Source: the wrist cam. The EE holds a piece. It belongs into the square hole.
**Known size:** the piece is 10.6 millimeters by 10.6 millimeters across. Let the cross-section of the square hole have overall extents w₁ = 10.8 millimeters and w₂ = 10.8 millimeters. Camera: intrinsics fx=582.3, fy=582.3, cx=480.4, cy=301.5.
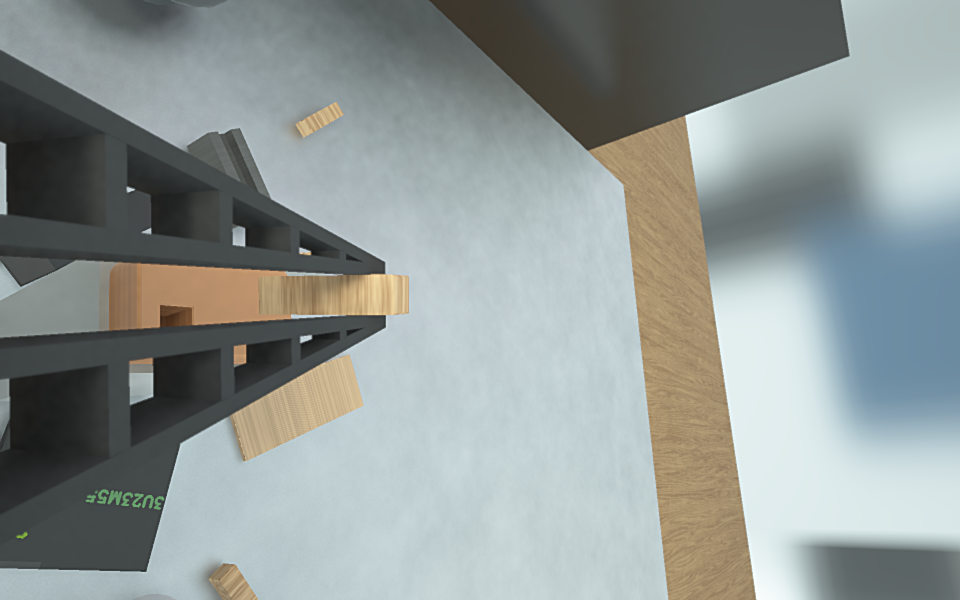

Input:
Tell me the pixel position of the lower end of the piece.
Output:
(269, 295)

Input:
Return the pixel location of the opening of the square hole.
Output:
(177, 321)

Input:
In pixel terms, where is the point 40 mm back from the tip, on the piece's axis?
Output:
(398, 294)

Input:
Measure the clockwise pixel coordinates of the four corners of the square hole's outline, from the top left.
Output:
(160, 304), (192, 307), (193, 338), (161, 336)

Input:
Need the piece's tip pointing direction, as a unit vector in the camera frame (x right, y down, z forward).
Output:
[-0.96, 0.00, 0.27]

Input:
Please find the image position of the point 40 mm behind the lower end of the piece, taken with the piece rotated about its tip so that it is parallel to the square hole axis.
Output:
(367, 264)

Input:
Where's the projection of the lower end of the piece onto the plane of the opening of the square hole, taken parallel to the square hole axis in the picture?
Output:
(176, 324)

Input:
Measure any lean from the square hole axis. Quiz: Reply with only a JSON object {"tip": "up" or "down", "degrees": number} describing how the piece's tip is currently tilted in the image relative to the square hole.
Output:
{"tip": "up", "degrees": 15}

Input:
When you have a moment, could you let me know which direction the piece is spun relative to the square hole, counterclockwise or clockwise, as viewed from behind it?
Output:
Counterclockwise

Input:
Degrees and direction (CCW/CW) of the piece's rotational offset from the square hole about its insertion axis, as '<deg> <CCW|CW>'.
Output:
8 CCW

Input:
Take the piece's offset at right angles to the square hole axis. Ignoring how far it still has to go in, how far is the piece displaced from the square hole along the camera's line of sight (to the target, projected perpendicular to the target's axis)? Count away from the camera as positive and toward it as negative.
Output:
-0.8 mm

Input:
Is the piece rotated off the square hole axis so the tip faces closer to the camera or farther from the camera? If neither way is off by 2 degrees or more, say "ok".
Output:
Closer

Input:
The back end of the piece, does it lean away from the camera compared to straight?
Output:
Yes
